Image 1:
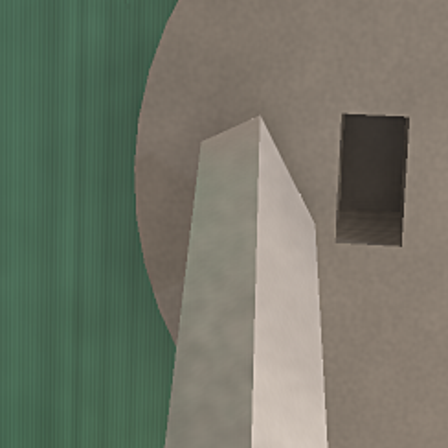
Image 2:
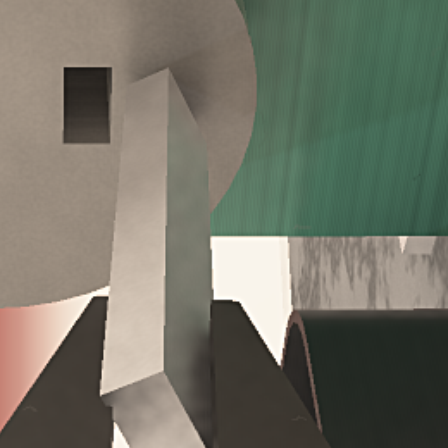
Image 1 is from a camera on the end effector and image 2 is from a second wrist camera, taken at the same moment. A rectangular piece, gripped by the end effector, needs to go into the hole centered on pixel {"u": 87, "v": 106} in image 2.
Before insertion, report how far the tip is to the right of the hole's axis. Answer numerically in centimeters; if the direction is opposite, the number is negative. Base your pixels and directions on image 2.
+1.3
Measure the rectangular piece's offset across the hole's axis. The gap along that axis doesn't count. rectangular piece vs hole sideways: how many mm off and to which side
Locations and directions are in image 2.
13 mm, right
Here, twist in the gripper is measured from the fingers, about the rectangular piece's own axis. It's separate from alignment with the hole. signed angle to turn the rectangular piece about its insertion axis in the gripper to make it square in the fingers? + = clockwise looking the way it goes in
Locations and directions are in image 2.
+27.1°
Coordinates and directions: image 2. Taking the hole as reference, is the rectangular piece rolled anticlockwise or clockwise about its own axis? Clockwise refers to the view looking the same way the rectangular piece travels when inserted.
Anticlockwise
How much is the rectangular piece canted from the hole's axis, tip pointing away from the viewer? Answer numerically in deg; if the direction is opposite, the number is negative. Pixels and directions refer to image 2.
+12.2
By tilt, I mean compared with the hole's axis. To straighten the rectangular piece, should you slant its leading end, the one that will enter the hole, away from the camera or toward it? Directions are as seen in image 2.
toward
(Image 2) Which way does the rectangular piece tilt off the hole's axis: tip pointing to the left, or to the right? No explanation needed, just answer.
Right
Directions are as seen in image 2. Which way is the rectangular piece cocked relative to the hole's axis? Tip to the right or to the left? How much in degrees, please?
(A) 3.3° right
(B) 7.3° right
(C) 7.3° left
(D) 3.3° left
A
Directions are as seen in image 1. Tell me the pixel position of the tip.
[258, 183]
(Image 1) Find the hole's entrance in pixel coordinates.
[371, 180]
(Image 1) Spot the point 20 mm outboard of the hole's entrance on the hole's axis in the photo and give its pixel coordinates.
[370, 214]
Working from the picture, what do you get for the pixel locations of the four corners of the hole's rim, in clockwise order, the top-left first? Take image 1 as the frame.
[341, 113], [409, 116], [401, 246], [334, 242]
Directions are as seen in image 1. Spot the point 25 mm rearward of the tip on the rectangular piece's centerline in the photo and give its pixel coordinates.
[256, 277]
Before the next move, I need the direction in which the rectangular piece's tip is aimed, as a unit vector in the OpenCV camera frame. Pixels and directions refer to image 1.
[0.02, -0.43, 0.90]
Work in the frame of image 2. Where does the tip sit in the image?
[167, 115]
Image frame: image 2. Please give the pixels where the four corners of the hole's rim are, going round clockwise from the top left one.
[63, 67], [112, 67], [110, 143], [63, 143]
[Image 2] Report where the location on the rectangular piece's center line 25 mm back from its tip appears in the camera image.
[166, 180]
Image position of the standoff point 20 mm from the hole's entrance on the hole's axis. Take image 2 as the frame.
[89, 179]
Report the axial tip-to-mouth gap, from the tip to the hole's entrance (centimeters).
0.3
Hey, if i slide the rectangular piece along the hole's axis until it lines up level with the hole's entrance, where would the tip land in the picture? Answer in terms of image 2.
[166, 104]
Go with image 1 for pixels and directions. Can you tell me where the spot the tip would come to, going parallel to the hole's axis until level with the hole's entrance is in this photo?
[260, 178]
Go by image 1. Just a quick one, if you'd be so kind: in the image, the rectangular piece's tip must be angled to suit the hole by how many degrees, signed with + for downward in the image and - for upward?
+12.0°
